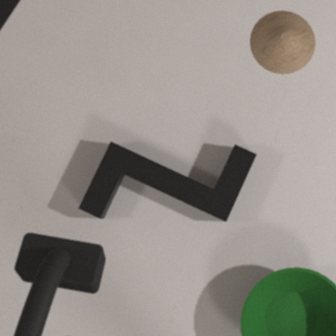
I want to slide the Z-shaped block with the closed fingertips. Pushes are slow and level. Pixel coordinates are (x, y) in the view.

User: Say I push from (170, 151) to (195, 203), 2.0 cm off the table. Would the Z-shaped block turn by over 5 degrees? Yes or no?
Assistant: Yes

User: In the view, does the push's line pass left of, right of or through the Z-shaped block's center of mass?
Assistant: Right of it

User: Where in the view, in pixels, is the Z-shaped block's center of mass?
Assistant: (168, 181)

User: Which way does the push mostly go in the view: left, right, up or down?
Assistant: down
